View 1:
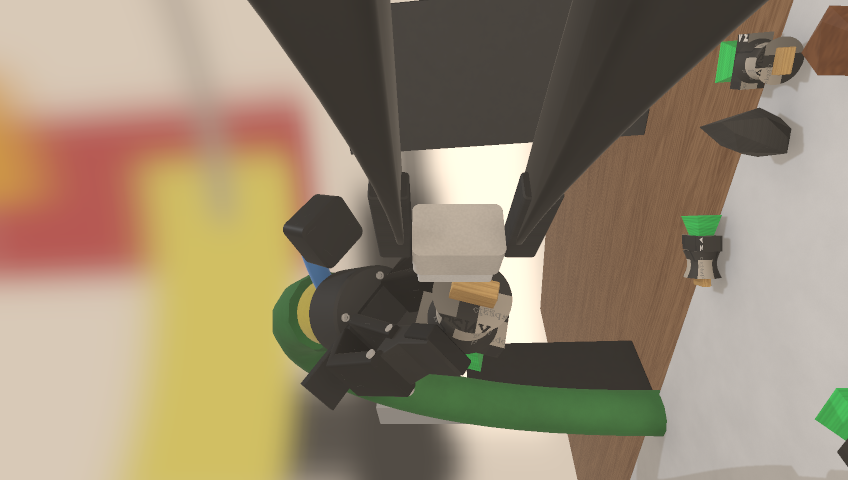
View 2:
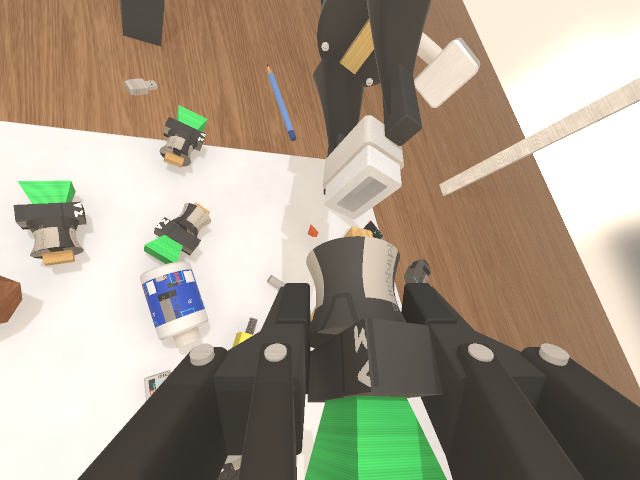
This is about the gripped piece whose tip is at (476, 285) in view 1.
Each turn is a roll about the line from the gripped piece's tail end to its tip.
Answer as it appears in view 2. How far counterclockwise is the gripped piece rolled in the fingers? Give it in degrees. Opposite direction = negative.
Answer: -20

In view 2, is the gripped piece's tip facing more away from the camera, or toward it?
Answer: Away
